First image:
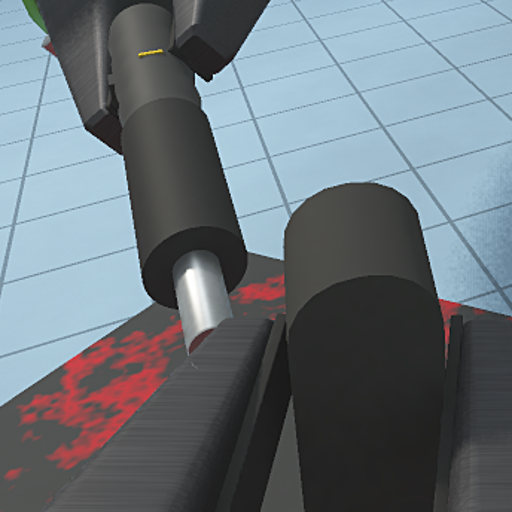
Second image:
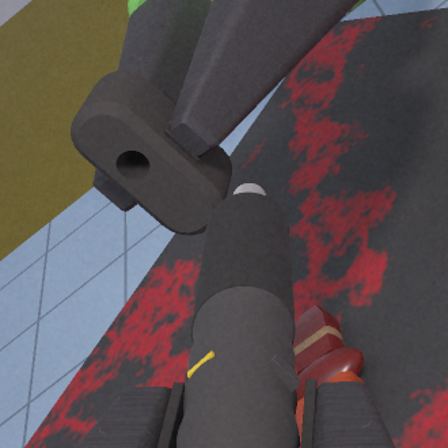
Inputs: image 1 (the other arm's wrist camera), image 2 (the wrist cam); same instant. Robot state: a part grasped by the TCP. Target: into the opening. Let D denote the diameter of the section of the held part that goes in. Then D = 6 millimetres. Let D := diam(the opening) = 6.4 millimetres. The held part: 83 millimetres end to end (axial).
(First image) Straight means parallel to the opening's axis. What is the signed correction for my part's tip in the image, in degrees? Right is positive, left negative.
-10°
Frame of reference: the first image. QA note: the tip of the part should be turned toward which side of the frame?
Left
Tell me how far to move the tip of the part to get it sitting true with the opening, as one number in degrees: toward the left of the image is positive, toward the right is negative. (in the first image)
10°
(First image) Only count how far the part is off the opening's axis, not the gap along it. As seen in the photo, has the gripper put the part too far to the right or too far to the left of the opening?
It has put it too far to the left.
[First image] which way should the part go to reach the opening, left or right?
right
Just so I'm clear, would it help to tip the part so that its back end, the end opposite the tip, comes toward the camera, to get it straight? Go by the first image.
No
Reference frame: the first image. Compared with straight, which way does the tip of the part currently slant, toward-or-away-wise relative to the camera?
Away from the camera
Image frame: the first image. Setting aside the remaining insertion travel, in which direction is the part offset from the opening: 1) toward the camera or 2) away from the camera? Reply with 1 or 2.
2
